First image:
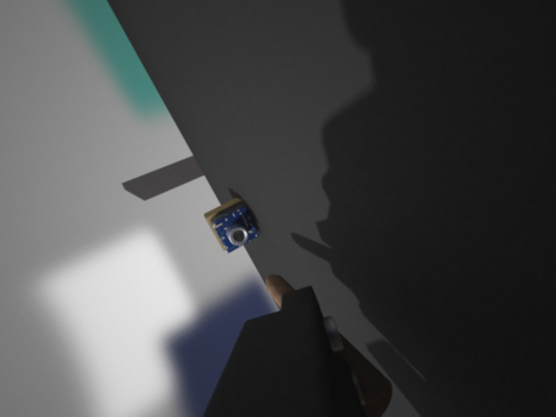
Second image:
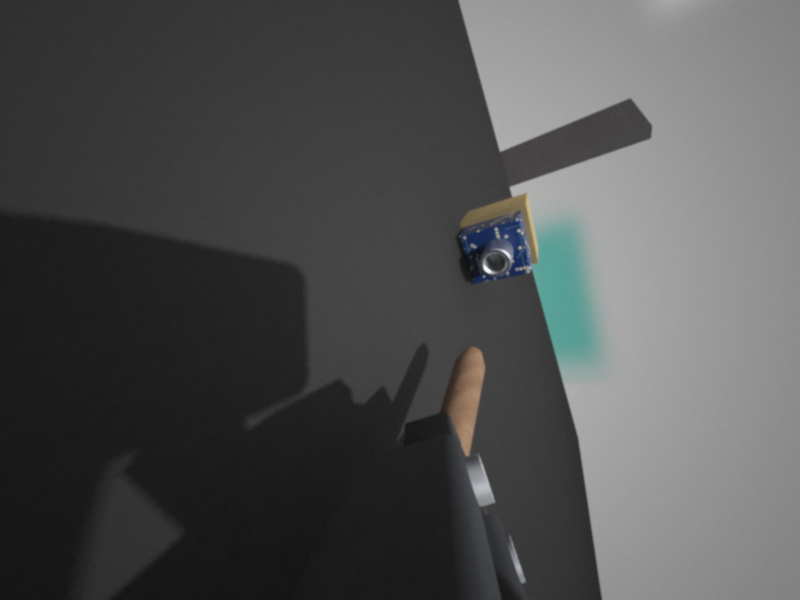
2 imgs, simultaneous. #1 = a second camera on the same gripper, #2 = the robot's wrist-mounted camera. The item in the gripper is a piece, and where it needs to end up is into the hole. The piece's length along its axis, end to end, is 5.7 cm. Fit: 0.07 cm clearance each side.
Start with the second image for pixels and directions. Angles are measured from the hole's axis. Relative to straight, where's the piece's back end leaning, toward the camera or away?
It's leaning away from the camera.

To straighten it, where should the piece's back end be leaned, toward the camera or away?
It should be leaned toward the camera.

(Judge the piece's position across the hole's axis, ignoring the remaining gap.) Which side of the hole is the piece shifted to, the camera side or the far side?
The camera side, 1.9 mm.

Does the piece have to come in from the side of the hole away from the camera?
No
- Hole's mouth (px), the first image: (239, 236)
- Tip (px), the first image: (271, 279)
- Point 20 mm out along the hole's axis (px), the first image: (245, 243)
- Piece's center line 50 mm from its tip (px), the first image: (350, 369)
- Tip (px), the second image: (472, 353)
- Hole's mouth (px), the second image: (494, 263)
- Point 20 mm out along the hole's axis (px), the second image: (489, 281)
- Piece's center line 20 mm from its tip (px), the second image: (459, 409)
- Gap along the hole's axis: 7.09 cm
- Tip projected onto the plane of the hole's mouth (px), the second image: (497, 260)
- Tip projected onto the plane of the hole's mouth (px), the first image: (238, 238)

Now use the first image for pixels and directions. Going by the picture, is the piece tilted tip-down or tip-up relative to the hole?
tip-down

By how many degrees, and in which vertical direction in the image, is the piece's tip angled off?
3° down
